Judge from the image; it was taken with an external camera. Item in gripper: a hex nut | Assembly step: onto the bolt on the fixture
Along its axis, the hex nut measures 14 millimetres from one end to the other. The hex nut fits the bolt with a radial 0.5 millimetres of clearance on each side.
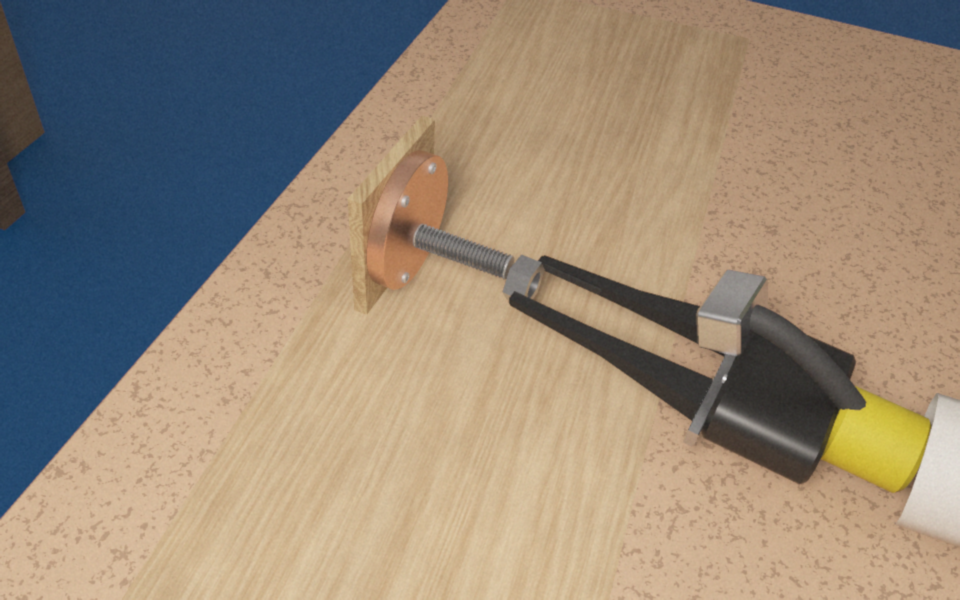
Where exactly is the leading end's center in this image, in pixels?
[513, 276]

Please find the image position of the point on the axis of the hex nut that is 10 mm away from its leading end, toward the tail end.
[528, 283]

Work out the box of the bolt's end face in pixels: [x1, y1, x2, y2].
[504, 256, 514, 279]

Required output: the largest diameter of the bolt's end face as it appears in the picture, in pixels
24 px

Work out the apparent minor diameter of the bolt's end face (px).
6 px

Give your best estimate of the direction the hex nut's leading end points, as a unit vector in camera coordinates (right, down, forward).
[-0.88, -0.38, 0.29]

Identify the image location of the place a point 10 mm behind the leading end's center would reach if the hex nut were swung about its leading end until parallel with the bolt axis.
[528, 282]

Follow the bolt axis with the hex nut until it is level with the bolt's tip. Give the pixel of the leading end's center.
[506, 274]

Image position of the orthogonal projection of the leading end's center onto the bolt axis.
[516, 270]

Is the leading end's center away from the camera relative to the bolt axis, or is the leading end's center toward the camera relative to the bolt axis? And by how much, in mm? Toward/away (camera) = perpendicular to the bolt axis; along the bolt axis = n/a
Hard to tell from this view: somewhere between 8.0 mm toward and 4.0 mm away. I'd look again from closer, or from another side.

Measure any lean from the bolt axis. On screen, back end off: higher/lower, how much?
Lower, 3°
